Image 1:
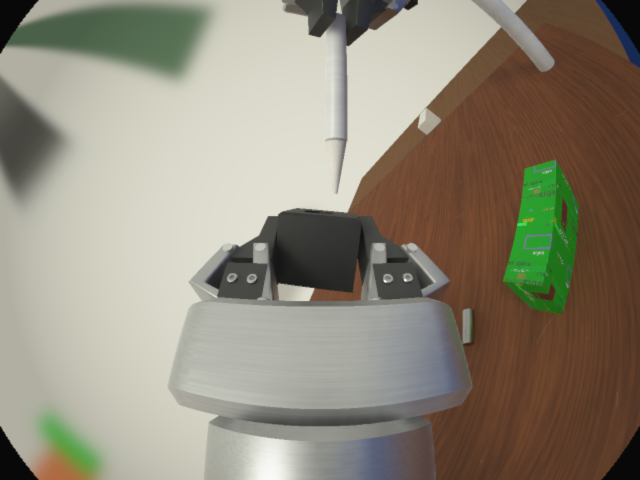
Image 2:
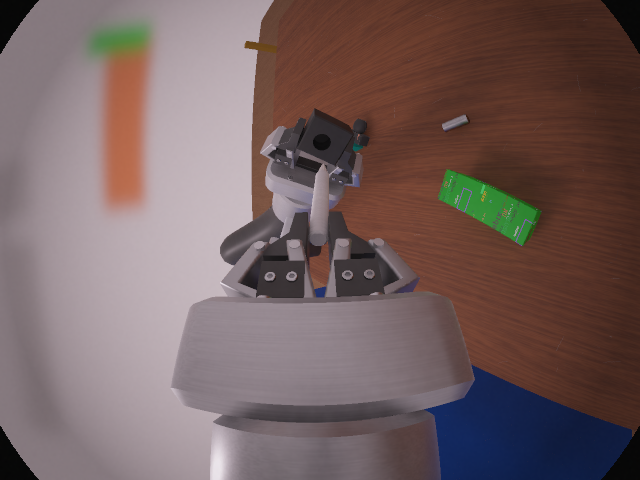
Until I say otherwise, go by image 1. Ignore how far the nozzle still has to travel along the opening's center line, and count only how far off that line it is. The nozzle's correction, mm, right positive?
-7.1 mm
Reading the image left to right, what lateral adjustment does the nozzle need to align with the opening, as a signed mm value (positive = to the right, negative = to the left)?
-7.1 mm
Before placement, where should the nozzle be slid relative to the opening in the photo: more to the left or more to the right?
It should be slid more to the left.
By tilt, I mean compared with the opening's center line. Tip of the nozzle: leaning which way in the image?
Right
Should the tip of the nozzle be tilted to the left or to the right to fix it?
The tip should be tilted to the left.
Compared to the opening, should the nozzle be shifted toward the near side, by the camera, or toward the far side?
Toward the far side, 15.3 mm.
